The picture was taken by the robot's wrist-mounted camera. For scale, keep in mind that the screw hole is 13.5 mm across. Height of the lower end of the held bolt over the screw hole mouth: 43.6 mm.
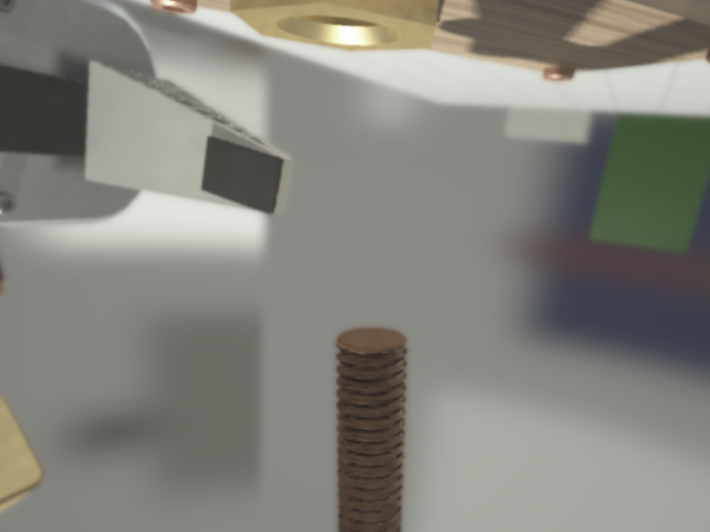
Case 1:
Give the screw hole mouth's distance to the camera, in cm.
8.3 cm
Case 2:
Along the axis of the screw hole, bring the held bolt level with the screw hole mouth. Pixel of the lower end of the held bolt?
(398, 31)
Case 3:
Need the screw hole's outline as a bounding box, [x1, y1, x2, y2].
[291, 19, 387, 42]
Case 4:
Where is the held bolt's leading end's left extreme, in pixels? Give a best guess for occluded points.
(336, 336)
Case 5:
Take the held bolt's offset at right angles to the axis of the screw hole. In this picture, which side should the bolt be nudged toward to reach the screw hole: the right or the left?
It should be nudged toward the left.
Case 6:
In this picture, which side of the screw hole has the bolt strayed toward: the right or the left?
It has strayed toward the right.
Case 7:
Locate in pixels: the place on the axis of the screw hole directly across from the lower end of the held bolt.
(323, 325)
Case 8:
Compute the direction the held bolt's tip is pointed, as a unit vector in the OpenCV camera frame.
[0.01, -0.96, -0.29]
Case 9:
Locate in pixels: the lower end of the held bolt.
(371, 336)
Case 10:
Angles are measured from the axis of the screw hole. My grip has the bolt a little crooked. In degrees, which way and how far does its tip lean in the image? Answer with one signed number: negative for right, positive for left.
4.2°
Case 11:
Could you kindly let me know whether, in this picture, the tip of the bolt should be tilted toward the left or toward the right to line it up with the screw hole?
The tip should be tilted toward the right.
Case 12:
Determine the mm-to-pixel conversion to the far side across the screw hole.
1.5
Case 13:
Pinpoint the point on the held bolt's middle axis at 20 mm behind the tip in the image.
(370, 446)
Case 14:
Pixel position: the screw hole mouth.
(339, 31)
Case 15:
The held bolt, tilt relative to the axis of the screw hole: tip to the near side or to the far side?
Far side
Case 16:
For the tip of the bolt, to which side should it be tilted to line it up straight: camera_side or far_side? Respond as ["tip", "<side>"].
["tip", "camera_side"]
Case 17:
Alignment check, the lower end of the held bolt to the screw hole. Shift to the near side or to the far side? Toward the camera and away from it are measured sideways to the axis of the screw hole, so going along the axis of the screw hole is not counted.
Far side
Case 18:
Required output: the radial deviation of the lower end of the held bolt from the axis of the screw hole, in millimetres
8.9
